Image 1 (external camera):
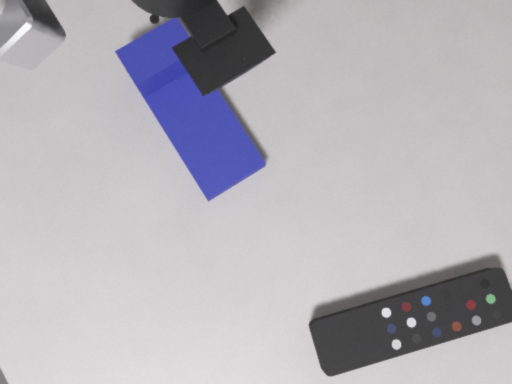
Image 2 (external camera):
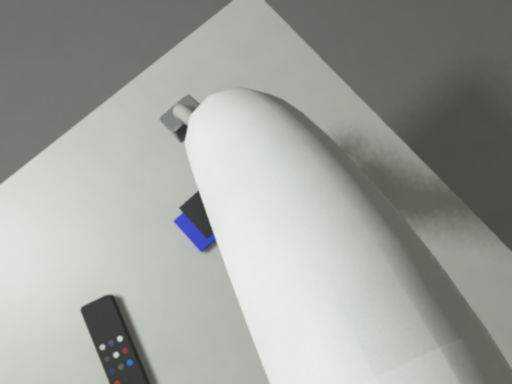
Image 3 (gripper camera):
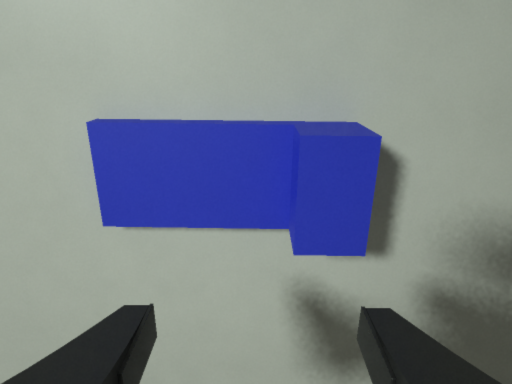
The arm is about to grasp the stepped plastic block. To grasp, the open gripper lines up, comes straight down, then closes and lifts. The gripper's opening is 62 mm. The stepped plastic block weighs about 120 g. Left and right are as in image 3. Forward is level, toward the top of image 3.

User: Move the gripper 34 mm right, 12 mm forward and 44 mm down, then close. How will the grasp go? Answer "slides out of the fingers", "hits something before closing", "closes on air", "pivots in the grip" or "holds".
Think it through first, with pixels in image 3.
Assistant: Open fingertips: [265, 223] and [415, 224]
Their height above the table: 48 mm
Way in: clear.
Between the pads: nothing. They close 10 mm short of it.
Answer: closes on air

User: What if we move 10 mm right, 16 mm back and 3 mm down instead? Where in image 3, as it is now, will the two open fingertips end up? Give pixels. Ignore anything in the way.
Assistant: [194, 353] and [382, 355]
